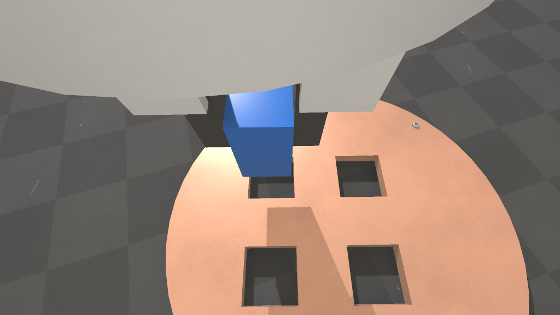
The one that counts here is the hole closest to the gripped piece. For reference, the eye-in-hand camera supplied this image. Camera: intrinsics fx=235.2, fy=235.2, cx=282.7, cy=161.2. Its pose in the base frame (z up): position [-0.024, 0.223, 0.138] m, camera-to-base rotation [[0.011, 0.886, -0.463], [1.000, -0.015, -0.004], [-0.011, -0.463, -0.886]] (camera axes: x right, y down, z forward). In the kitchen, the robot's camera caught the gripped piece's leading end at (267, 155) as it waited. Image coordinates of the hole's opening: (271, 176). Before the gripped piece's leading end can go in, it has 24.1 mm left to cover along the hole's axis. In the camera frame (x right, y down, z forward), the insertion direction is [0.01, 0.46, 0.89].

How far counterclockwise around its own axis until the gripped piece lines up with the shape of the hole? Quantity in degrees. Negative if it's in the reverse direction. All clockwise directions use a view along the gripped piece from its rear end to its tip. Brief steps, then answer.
Across its tip, its midline runs from (244, 155) to (290, 154)
Matched to the hole, that would run from (244, 155) to (290, 154)
So it's rolled about 0°
=> 0

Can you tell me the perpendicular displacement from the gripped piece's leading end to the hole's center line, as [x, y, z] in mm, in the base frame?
[1.1, 0.8, 0.0]

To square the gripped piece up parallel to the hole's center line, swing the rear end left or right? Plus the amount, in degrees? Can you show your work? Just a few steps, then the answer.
Tip at (267, 155)
30 mm back along its center line: (262, 118)
If it were straight, that would be at (261, 117)
The difference has a component of 0.1 px right
At about 2.57 px/mm, that's 0.1 / 2.57 = 0.0 mm
Its rear end leans asin(0.0 / 30) = 0° that way
=> 0 degrees

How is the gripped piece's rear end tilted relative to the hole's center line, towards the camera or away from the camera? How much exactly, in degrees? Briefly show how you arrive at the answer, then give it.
Tip at (267, 155)
30 mm back along its center line: (262, 118)
If it were straight, that would be at (261, 117)
The difference has a component of 0.7 px towards the camera
At about 2.05 px/mm, that's 0.7 / 2.05 = 0.3 mm
Its rear end leans asin(0.3 / 30) = 1° that way, so its tip points away from the camera
=> 1 degree towards

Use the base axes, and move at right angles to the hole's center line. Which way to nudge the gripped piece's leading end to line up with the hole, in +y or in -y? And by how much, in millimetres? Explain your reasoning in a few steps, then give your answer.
Move right ≈ 0.6 mm, along [-0.14, 0.99, 0.00]
Move away from the camera ≈ -1.2 mm, along [-0.99, -0.14, 0.00]
y: 0.6 × 0.99 + -1.2 × -0.14 = 0.8 mm
=> 0.8 mm +y

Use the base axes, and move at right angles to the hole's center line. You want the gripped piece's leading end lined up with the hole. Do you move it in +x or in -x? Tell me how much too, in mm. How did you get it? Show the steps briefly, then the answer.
Move right ≈ 0.6 mm, along [-0.14, 0.99, 0.00]
Move away from the camera ≈ -1.2 mm, along [-0.99, -0.14, 0.00]
x: 0.6 × -0.14 + -1.2 × -0.99 = 1.1 mm
=> 1.1 mm +x

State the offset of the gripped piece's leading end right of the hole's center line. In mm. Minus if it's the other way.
-0.6

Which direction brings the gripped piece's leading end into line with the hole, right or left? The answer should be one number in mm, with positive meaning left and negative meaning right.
-0.6

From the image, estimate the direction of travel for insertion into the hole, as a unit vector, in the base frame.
[0.00, 0.00, -1.00]

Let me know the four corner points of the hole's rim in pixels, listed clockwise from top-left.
(250, 157), (293, 156), (294, 197), (247, 198)

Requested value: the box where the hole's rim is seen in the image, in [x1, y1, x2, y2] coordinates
[247, 156, 294, 198]

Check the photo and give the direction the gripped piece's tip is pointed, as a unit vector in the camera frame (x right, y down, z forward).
[0.01, 0.45, 0.89]

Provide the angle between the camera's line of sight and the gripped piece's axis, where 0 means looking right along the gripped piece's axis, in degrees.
29

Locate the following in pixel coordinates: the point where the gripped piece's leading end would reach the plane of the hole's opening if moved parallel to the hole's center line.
(270, 175)

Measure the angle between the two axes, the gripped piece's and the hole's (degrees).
1
